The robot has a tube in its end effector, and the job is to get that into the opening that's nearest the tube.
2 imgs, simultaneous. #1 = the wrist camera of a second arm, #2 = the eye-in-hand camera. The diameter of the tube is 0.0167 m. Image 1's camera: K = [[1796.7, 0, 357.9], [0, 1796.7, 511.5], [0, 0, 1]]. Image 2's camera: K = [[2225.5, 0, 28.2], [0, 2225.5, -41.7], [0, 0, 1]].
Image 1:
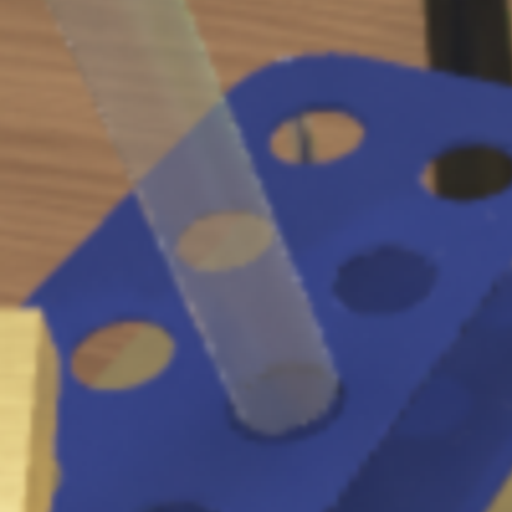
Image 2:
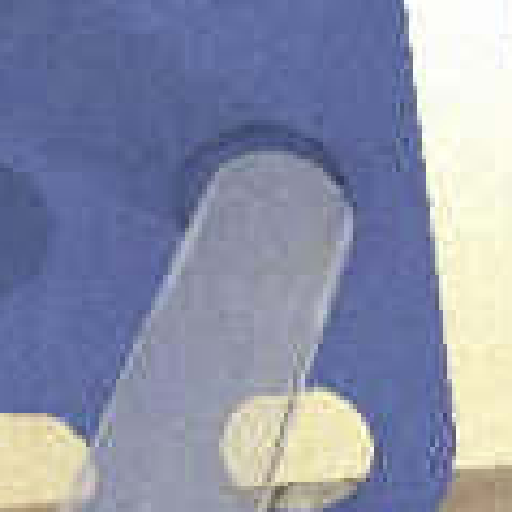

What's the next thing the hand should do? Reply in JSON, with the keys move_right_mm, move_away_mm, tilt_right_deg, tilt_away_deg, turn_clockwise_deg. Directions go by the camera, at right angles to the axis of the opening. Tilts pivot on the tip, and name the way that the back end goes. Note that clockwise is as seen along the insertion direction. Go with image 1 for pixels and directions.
{"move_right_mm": -0.8, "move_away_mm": 1.7, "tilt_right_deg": 9, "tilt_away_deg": -6, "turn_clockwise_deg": 0}
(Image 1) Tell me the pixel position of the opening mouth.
(284, 400)
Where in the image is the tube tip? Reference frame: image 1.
(290, 399)
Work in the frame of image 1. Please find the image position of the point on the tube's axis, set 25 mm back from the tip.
(235, 274)
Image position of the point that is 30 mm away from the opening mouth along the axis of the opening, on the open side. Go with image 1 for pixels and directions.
(253, 252)
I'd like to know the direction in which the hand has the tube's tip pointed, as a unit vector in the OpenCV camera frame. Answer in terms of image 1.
[0.30, 0.70, 0.65]
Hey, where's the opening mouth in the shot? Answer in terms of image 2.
(261, 202)
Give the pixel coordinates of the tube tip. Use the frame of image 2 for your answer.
(278, 214)
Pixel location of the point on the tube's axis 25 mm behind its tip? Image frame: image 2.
(232, 335)
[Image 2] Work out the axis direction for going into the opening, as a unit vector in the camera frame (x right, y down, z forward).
[0.10, -0.34, 0.93]
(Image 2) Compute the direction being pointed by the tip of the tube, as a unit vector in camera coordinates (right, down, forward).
[0.28, -0.38, 0.88]
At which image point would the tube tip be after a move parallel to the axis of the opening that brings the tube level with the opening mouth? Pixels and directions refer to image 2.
(278, 208)
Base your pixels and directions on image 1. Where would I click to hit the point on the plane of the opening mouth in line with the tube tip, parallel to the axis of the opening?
(291, 406)
